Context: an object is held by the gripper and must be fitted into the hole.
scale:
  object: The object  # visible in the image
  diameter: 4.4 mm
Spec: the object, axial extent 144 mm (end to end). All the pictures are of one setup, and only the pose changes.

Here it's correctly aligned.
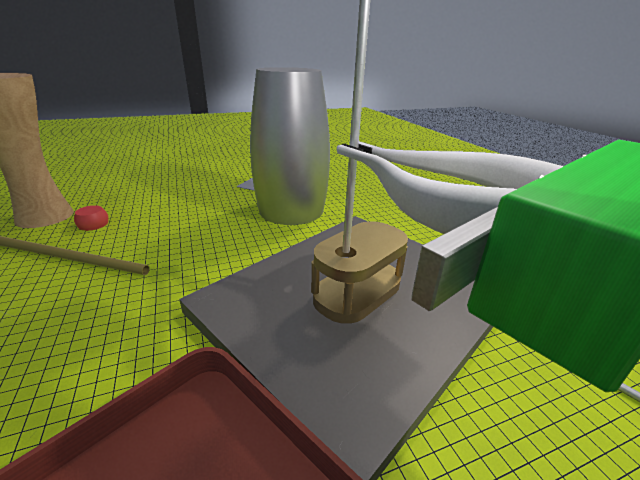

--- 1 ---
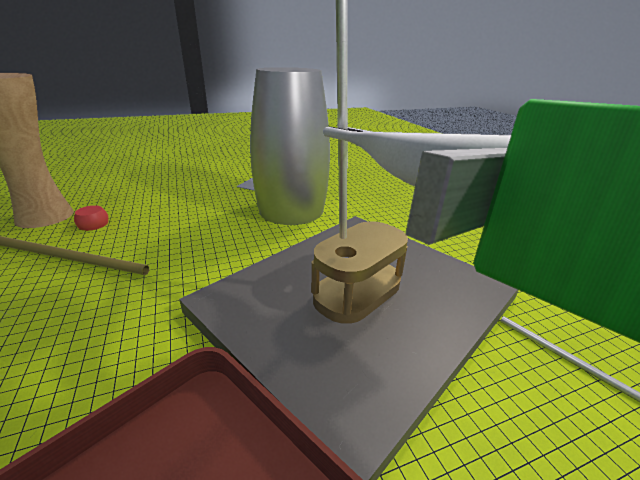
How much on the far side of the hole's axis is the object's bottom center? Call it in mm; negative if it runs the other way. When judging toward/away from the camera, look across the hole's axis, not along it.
-0.5

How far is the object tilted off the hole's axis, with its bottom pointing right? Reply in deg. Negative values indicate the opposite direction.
3

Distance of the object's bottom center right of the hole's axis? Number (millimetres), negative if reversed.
-2.1

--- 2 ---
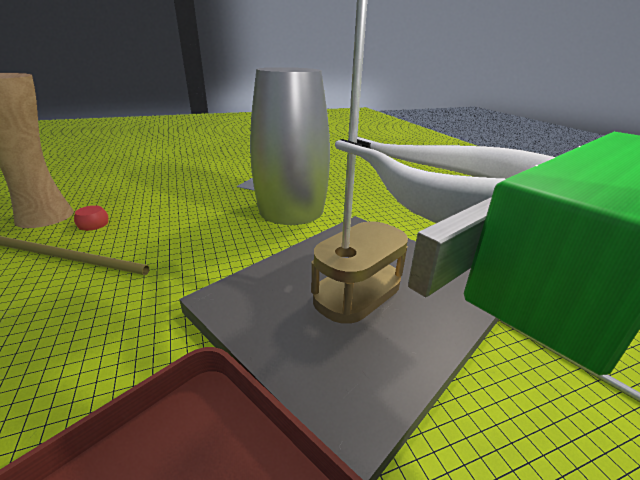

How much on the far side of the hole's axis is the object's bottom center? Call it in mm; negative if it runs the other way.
2.3

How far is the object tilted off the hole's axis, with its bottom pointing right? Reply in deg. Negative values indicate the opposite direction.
0

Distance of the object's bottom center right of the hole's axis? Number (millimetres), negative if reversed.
-0.6

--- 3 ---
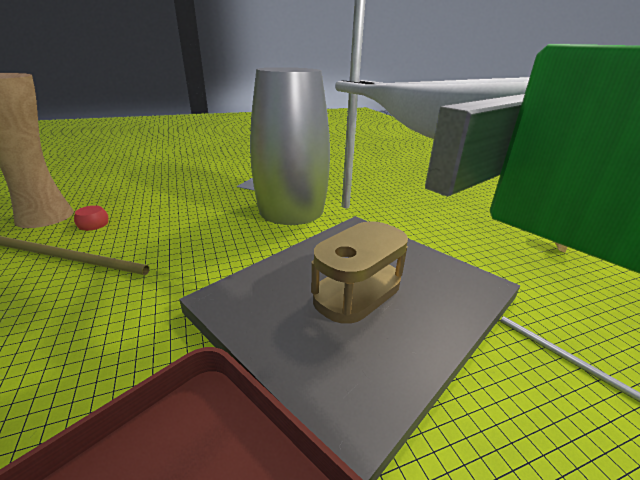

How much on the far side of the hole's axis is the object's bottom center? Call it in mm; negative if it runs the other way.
-0.9

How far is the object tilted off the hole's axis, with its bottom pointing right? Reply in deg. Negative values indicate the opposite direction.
0

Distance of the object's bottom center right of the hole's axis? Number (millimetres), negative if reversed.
-2.0

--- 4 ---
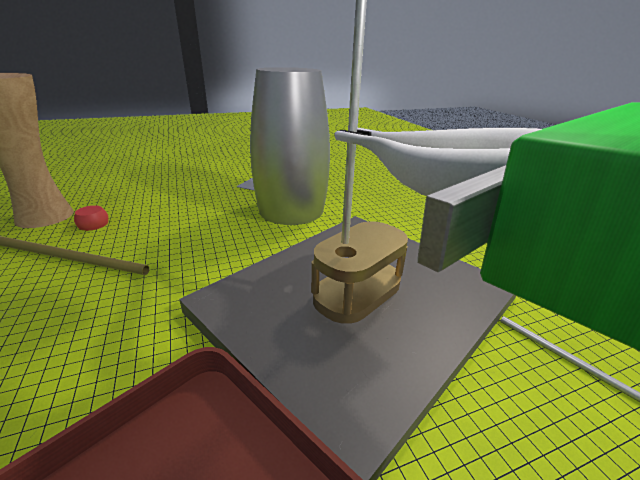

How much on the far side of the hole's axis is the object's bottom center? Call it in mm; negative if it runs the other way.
-2.1

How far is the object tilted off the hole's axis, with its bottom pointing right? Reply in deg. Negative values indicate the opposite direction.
0

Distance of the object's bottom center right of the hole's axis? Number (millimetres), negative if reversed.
-0.9

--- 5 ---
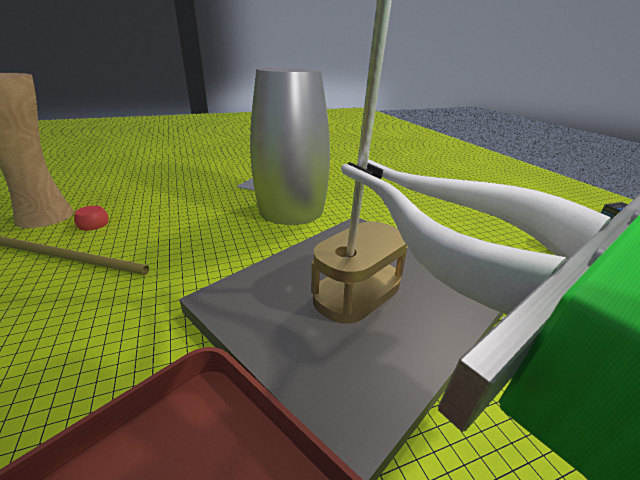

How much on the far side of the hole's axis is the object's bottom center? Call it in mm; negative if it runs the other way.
-2.5

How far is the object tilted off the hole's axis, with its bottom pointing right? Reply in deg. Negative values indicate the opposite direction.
-2

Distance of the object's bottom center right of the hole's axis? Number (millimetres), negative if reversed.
2.6
